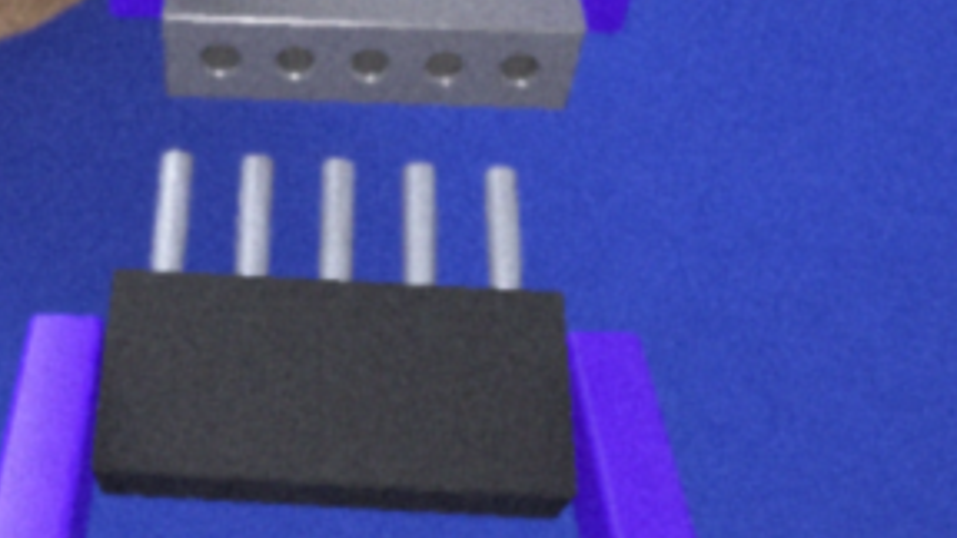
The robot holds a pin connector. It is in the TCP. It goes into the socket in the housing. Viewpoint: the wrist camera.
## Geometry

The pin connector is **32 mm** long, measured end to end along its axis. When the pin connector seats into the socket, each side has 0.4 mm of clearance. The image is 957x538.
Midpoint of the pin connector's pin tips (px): (338, 166)
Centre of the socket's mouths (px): (370, 65)
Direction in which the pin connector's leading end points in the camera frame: [0.05, -0.85, 0.53]
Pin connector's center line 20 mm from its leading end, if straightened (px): (342, 337)
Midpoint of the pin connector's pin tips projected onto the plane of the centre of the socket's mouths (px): (336, 65)

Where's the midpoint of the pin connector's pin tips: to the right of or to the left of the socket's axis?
Left

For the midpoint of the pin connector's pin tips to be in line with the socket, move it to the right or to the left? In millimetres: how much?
3.6 mm right

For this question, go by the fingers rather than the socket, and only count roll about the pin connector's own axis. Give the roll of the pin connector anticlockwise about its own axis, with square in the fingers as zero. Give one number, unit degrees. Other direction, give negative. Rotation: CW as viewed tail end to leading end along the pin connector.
0

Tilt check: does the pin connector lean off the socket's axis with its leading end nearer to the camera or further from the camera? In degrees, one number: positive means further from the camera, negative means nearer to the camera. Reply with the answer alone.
-15

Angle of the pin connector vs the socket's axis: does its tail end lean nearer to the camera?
No

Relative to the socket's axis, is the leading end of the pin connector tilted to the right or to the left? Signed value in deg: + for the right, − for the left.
+3

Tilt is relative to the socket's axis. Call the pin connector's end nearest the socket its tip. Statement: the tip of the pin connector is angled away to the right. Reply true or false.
true
